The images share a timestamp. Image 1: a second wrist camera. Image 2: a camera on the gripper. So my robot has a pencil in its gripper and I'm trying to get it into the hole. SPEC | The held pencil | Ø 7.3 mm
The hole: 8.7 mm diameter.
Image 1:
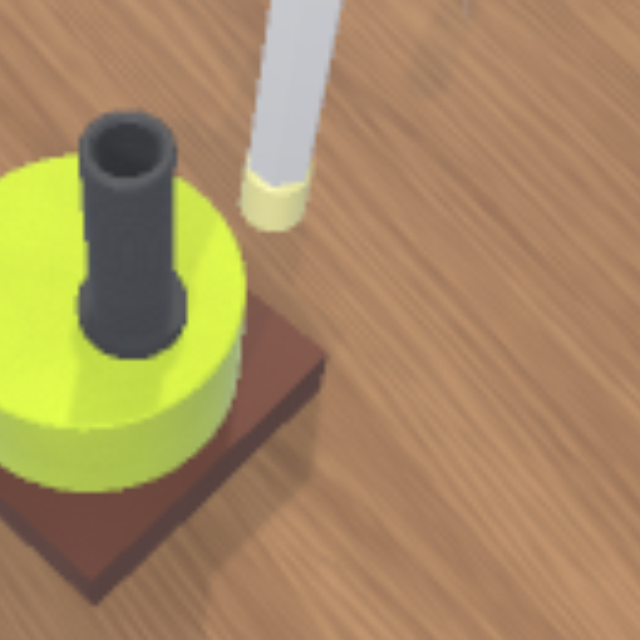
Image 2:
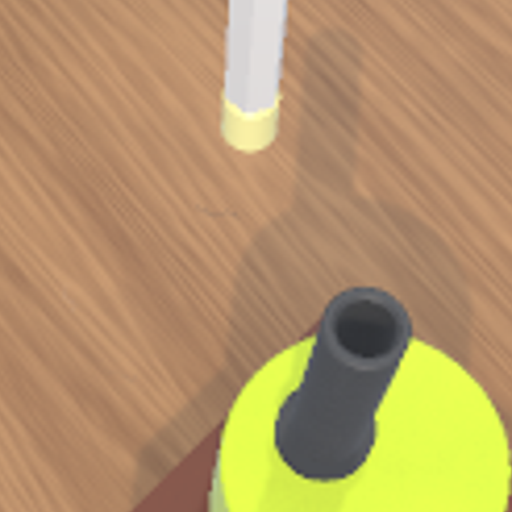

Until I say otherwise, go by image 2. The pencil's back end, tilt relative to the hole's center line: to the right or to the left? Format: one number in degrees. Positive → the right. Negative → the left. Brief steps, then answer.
Leading end at [248, 132]
20 mm back along its center line: [255, 40]
If it were straight, that would be at [262, 41]
The difference has a component of 6.1 px to the left
At about 8.26 px/mm, that's 6.1 / 8.26 = 0.7 mm
Its back end leans asin(0.7 / 20) = 2° that way, so its leading end points to the right
Answer: -2
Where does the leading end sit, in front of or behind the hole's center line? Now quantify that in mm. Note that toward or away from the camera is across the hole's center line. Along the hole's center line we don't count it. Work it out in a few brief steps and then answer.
Image 2: leading end at [248, 132], hole at [367, 326]
Image 1: leading end at [271, 209], hole at [126, 147]
Let g be the gap along the axis, d the offset away from image 2's camera, and s the offset to the right in image 2
s ≈ -22.2 mm
In image 2 it looks 18.3 mm out along the axis: 0.45 g + 0.88 d + 0.12 s = 18.3
In image 1 it looks -7.5 mm out along the axis: 0.58 g - 0.77 d + 0.27 s = -7.5
Solving: g = 17.3 mm, d = 15.0 mm
Answer: Behind, 15.0 mm
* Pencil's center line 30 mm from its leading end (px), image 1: [300, 39]
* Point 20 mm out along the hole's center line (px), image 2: [393, 258]
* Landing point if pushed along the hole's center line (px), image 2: [238, 197]
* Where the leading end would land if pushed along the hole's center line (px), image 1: [263, 286]
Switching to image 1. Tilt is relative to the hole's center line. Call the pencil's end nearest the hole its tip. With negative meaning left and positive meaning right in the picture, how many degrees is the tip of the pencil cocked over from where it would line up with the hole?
-2°
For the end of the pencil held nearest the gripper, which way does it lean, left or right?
right
